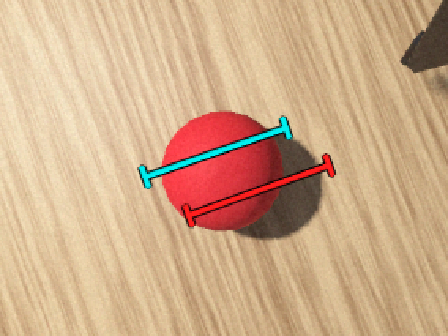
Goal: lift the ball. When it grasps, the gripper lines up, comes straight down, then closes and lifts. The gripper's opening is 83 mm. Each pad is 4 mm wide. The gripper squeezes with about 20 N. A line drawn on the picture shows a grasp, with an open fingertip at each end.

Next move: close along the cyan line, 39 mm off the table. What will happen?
It's held firmly, and lifts cleanly.
